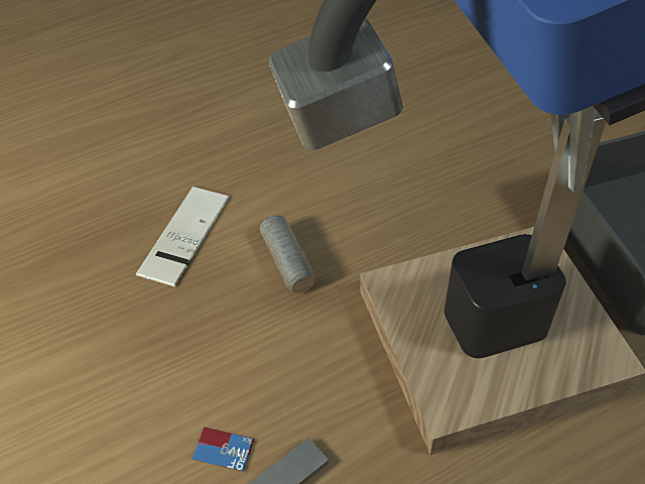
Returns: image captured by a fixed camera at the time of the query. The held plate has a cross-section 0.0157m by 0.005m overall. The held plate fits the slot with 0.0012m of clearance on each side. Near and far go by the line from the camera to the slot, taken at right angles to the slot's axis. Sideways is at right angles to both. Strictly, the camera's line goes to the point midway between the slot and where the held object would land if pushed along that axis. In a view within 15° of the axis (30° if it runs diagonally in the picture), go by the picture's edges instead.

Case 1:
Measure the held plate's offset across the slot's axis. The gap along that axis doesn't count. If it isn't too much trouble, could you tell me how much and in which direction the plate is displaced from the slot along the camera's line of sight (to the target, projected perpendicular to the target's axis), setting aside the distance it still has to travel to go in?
2 mm away from the camera

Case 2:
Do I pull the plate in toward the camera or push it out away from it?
Pull it in toward the camera, 2 mm.

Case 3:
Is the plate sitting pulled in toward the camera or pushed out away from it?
Pushed out away from the camera, 2 mm.

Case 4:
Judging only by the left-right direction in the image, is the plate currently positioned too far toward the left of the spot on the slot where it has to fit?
No
